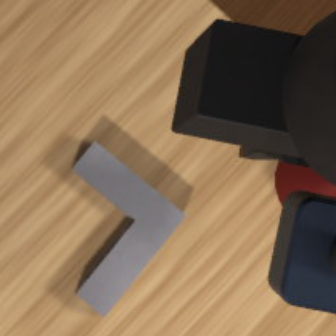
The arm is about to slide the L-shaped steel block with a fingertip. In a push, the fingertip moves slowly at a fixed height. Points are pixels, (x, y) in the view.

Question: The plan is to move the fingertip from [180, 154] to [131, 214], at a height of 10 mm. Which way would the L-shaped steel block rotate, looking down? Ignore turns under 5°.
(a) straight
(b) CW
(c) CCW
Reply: a

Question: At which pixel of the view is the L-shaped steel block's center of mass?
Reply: [123, 226]
